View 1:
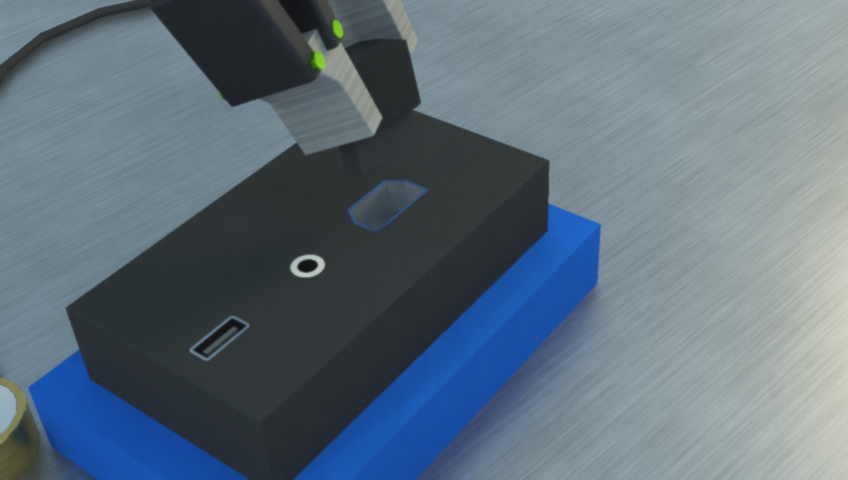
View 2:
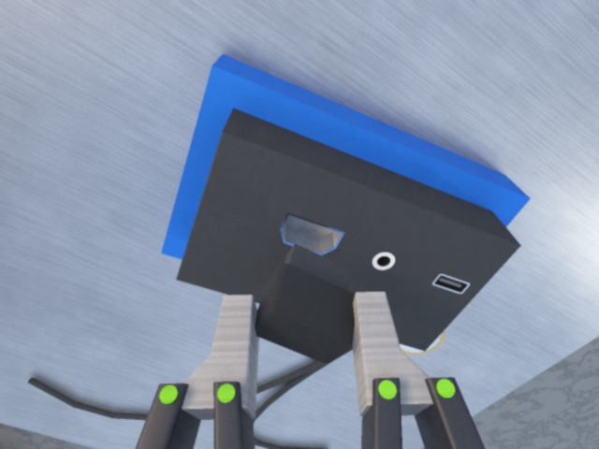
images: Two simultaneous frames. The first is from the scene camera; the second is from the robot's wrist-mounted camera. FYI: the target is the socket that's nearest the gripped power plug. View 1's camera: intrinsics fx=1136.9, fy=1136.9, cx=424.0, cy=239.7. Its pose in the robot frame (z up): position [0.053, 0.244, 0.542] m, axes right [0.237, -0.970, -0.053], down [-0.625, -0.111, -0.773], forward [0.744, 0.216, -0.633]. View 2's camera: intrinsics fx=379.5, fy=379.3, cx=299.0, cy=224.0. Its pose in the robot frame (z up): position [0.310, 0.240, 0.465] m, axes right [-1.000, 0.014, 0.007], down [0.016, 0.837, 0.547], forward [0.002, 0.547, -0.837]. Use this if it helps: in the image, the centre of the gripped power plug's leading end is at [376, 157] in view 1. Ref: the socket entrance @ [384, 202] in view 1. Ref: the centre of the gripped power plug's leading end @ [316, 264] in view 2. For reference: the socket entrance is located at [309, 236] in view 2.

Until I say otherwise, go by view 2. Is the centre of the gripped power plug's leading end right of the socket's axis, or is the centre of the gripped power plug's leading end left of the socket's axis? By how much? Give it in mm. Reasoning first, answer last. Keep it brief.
Leading end at [316, 264], socket at [309, 236]
Gap along the axis ≈ 17.5 mm
Pushed straight in, it lands at [314, 237]
Its miss has a component of 4.5 px right
Scale that way ≈ 2.47 px/mm
Offset = 4.5 / 2.47 = 1.8 mm
Answer: Right, 1.8 mm

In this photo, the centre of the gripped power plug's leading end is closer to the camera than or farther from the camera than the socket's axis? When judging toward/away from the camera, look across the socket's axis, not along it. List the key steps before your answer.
View 2: leading end at [316, 264], socket at [309, 236]
View 1: leading end at [376, 157], socket at [384, 202]
Let g be the gap along the axis, d the offset away from view 2's camera, and s the offset to the right in view 2
s ≈ 1.8 mm
In view 2 it looks 10.5 mm out along the axis: 0.57 g + 0.82 d - 0.01 s = 10.5
In view 1 it looks 12.9 mm out along the axis: 0.8 g + 0.16 d - 0.58 s = 12.9
Solving: g = 17.3 mm, d = 0.8 mm
Answer: Farther

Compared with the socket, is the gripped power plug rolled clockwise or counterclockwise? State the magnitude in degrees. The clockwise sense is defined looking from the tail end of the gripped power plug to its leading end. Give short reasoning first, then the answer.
Across its leading end, its midline runs from [288, 251] to [343, 276]
Matched to the socket, that would run from [287, 253] to [344, 276]
So it's rolled about 4° clockwise
Answer: Clockwise, 4°

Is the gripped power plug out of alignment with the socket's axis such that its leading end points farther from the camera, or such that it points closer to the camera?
Closer

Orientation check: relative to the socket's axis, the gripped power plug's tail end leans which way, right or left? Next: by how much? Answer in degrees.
Left, 13°

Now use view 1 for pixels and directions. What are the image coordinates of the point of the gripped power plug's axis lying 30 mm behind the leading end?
[350, 56]

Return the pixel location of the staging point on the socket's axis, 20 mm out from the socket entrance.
[379, 146]

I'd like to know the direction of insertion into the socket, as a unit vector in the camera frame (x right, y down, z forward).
[0.05, 0.77, 0.63]

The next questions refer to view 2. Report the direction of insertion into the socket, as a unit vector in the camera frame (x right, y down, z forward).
[-0.01, -0.55, 0.84]

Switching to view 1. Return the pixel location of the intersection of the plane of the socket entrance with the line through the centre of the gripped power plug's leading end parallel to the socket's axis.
[381, 206]

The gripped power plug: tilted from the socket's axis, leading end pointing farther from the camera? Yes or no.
No

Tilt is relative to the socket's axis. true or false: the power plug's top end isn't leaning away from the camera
false

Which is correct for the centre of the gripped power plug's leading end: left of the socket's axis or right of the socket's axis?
Left

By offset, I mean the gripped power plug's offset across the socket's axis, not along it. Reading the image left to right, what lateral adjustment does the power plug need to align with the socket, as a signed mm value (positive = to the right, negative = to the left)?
+1.1 mm
